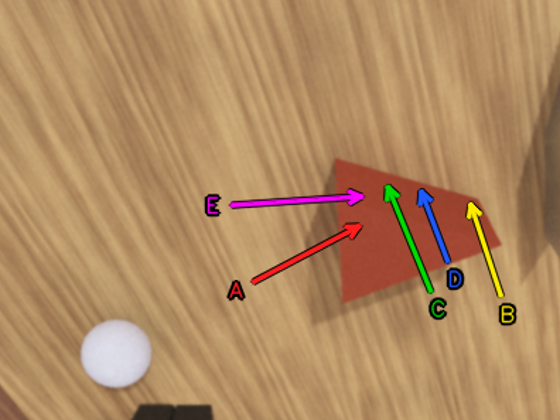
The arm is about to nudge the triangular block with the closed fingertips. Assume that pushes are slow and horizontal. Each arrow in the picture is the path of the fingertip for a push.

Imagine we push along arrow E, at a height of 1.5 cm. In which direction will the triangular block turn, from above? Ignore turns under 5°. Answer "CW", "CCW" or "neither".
CW
